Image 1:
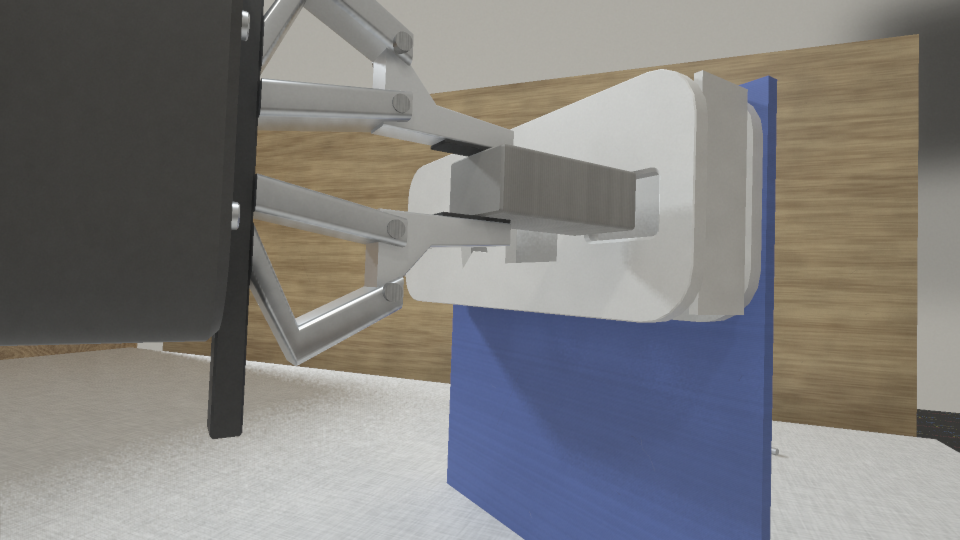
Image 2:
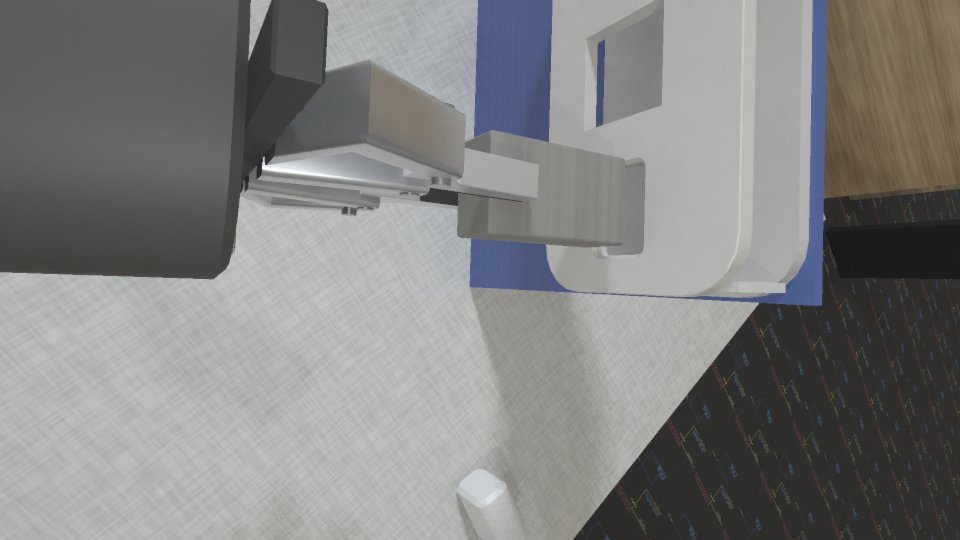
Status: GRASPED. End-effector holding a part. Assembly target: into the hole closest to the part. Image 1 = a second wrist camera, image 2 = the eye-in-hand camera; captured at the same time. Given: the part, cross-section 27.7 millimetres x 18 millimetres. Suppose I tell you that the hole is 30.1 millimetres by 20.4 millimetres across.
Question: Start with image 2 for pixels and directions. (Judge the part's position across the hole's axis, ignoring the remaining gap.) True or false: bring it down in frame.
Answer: True

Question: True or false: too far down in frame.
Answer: False
